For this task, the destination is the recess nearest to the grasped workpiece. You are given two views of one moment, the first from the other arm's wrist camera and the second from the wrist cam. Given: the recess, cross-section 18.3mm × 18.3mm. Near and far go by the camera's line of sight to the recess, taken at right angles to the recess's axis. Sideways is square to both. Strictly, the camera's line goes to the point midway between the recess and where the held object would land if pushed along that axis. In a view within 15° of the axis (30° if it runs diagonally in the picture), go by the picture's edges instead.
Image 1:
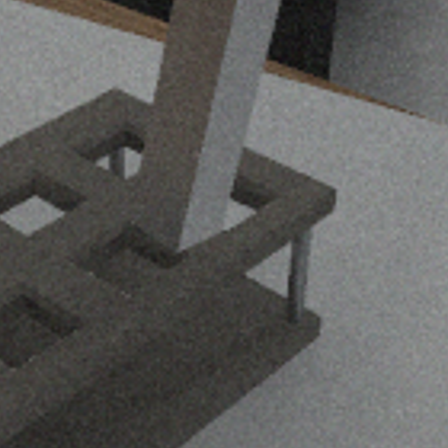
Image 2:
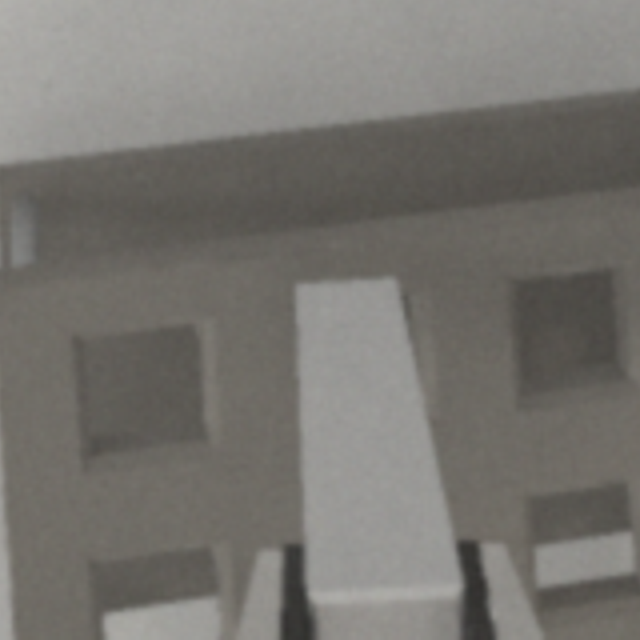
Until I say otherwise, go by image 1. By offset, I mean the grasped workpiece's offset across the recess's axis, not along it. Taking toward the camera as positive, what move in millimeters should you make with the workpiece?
-4.6 mm
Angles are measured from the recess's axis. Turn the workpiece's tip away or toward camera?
away
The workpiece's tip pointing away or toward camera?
toward
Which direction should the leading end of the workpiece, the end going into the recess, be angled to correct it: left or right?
right
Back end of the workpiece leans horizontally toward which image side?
Right
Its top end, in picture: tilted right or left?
right
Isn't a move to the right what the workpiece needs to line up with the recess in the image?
No
